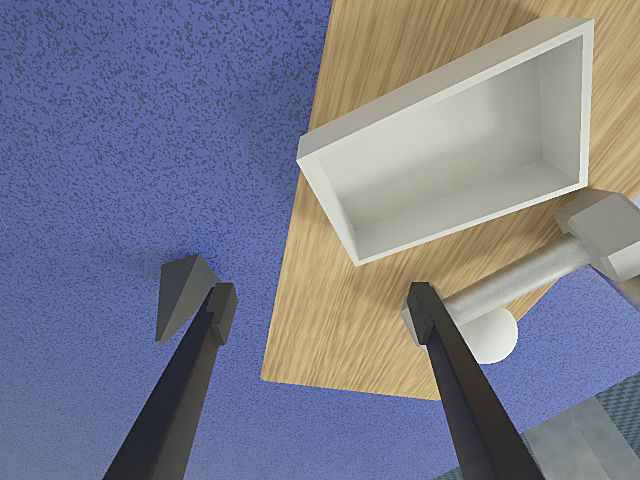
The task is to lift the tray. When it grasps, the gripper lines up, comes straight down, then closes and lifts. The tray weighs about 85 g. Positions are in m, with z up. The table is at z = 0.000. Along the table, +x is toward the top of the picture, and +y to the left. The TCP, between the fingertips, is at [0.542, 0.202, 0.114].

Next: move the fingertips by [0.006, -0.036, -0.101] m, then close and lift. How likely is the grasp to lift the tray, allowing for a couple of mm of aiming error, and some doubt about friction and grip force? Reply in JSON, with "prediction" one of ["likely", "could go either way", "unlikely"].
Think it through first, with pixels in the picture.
Open fingertips: [329, 164] and [431, 164]
Their height above the table: 0.012 m
Way in: a finger hits the tray at [319, 190].
Answer: {"prediction": "unlikely"}

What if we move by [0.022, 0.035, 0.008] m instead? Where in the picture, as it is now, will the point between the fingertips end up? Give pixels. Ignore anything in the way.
[206, 260]

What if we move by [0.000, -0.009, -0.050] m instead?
[340, 218]
